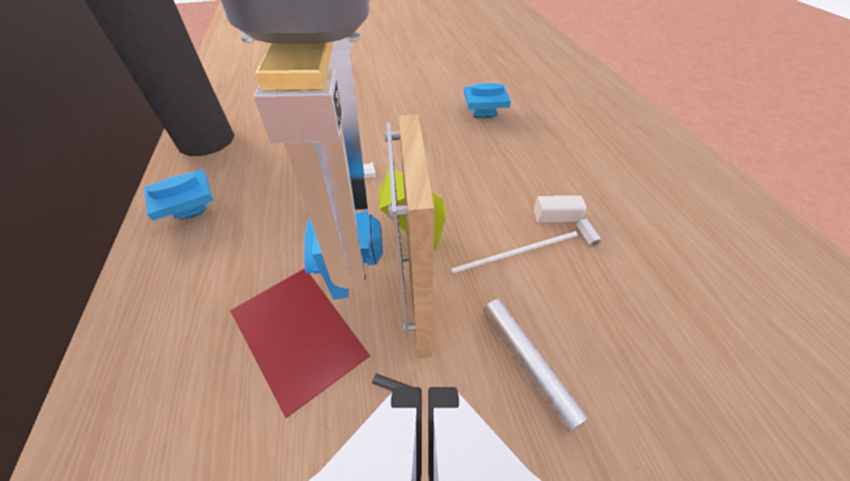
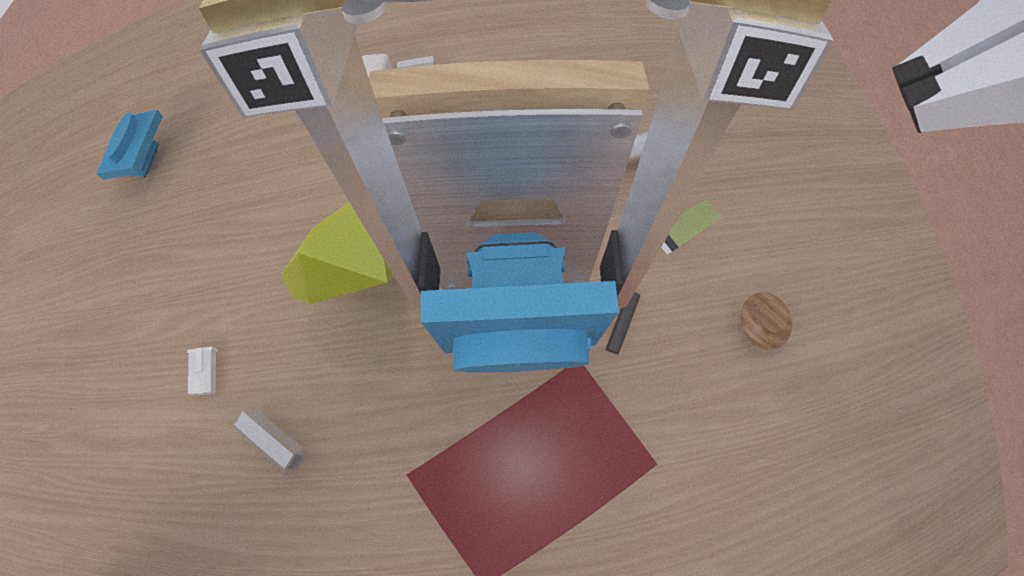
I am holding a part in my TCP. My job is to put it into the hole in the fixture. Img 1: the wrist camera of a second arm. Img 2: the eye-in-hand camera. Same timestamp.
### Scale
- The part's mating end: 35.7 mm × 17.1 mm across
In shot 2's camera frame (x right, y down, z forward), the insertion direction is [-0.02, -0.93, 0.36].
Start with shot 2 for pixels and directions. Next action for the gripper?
Swing the part's rear end 2.2° towards the camera, pivoting on its leading end. Move the part 1 mm right and 2 mm towards the camera. Then slide it straight in.
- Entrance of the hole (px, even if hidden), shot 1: (396, 232)
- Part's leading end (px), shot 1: (381, 234)
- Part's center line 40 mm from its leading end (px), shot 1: (318, 242)
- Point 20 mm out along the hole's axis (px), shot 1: (365, 235)
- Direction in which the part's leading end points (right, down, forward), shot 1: [0.99, -0.13, 0.05]
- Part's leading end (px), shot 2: (514, 239)
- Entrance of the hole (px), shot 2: (516, 213)
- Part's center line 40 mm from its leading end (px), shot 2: (520, 350)
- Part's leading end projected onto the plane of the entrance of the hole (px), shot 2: (514, 215)
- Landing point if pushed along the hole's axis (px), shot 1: (396, 233)
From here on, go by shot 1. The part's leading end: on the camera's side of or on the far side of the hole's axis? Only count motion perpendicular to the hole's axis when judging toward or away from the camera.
Far side
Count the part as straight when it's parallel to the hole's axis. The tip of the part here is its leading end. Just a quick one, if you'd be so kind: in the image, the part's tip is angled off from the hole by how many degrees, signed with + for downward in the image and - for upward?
-2.4°
